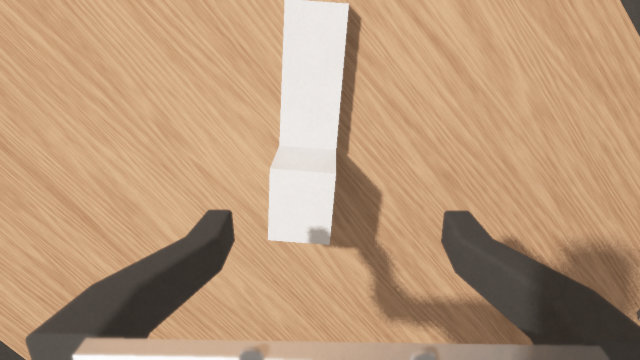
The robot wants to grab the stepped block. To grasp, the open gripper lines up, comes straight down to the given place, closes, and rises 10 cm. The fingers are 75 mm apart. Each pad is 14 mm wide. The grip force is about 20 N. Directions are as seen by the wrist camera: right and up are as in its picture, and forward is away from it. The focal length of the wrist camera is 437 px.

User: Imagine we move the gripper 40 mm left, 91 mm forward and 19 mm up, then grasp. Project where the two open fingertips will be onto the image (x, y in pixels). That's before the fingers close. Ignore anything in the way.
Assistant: (195, 177) and (327, 177)

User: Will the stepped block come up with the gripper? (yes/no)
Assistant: no
